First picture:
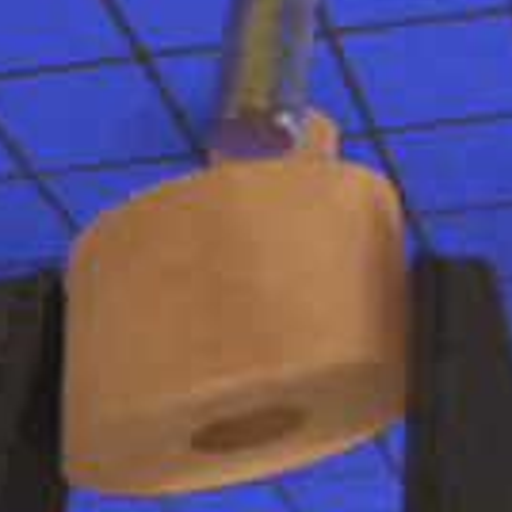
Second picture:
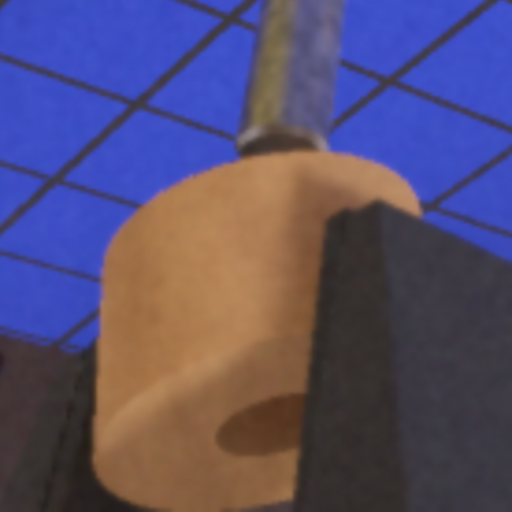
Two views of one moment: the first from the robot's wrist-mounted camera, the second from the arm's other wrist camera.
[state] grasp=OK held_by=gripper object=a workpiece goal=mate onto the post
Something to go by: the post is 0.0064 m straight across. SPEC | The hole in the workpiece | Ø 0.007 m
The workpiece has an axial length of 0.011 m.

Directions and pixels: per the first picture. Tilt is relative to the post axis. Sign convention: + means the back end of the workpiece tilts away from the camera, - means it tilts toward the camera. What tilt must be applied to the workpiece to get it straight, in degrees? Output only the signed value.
-4
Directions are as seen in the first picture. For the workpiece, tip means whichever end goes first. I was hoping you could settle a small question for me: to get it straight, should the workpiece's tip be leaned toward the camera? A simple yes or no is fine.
No
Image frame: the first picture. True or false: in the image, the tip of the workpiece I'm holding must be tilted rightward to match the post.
True
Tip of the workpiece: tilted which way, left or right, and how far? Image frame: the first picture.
12° to the left
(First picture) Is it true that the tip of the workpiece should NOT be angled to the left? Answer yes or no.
yes
